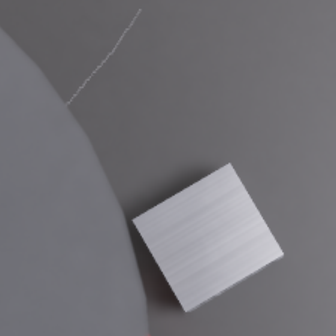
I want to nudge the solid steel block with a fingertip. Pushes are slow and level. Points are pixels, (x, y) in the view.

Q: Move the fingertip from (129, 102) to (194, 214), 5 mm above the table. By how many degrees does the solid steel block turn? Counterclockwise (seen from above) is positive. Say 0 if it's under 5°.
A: 0
